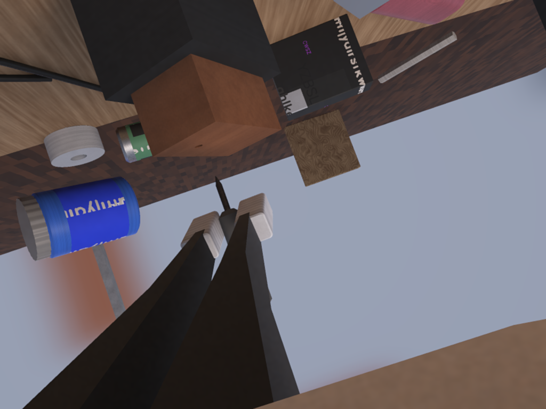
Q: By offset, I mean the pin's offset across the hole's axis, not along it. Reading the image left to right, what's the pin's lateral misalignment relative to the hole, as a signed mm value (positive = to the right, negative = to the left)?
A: +2 mm

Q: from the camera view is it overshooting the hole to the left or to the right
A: to the right
